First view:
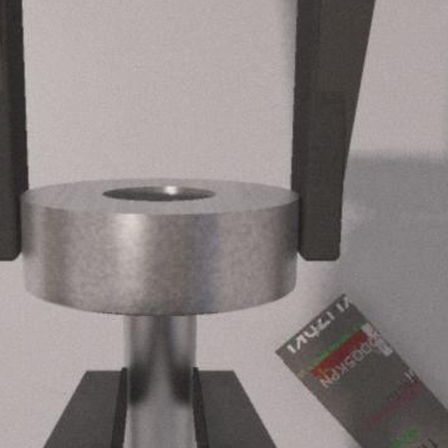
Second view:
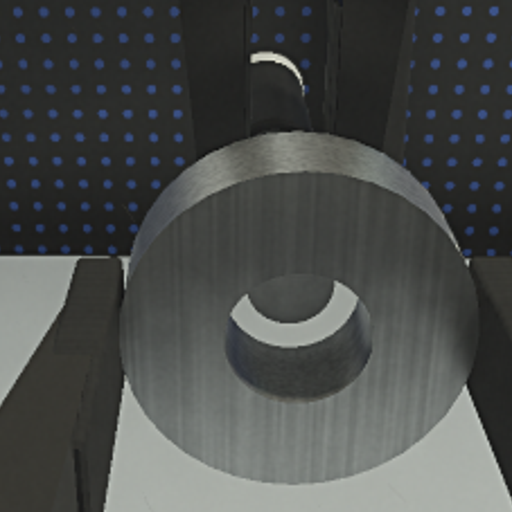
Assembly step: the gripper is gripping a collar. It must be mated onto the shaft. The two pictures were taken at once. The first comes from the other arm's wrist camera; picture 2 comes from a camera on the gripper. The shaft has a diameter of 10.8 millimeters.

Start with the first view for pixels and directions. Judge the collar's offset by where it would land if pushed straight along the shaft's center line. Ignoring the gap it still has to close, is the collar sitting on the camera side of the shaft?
Yes

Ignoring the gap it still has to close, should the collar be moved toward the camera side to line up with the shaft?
No
